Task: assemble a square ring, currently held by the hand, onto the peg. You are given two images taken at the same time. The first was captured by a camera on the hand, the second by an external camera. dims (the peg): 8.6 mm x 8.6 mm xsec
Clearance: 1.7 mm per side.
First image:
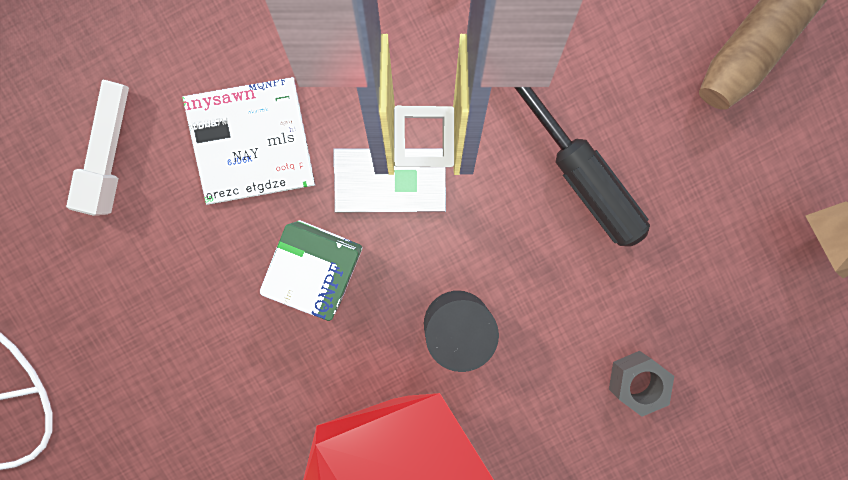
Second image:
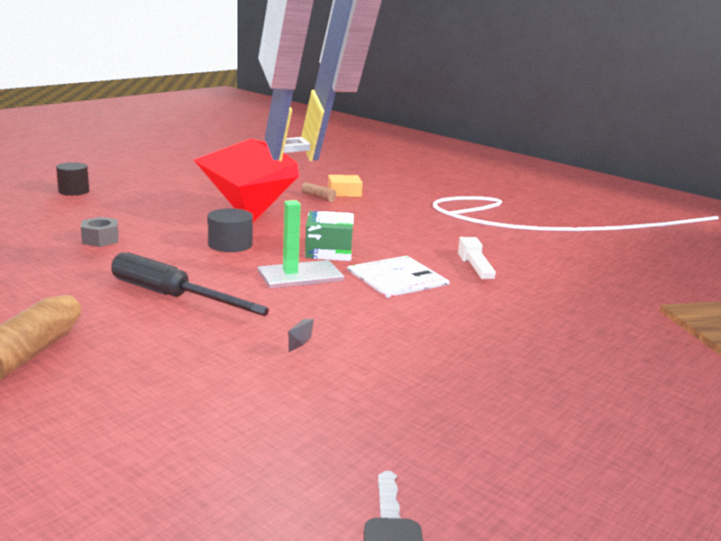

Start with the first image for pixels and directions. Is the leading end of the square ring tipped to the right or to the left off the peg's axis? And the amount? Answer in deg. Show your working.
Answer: Leading end at [423, 137]
10 mm back along its center line: [426, 134]
If it were straight, that would be at [424, 134]
The difference has a component of 1.9 px to the right
At about 3.4 px/mm, that's 1.9 / 3.4 = 0.6 mm
Its rear end leans asin(0.6 / 10) = 3° that way, so its leading end points to the left
Final answer: 3 deg left
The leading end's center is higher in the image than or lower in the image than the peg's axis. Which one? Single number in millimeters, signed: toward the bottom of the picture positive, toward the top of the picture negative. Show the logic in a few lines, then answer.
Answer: Leading end at [423, 137], peg at [405, 180]
Gap along the axis ≈ 40.4 mm
Pushed straight on, it lands at [419, 147]
Its miss has a component of 33.2 px toward the top of the picture
Scale that way ≈ 2.6 px/mm
Offset = 33.2 / 2.6 = 12.8 mm
Final answer: -12.8
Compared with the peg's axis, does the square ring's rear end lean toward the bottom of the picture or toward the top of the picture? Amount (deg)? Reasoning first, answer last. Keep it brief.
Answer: Leading end at [423, 137]
10 mm back along its center line: [426, 134]
If it were straight, that would be at [424, 134]
The difference has a component of 0.0 px toward the top of the picture
At about 3.45 px/mm, that's 0.0 / 3.45 = 0.0 mm
Its rear end leans asin(0.0 / 10) = 0° that way
Final answer: 0 deg
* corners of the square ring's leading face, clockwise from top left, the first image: [393, 107], [452, 108], [451, 167], [394, 167]
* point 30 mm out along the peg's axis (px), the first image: [406, 179]
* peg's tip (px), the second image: [292, 202]
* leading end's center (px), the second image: [292, 148]
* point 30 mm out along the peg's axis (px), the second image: [293, 159]
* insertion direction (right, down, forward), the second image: [-0.06, 0.92, 0.39]
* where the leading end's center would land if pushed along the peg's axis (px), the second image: [290, 209]
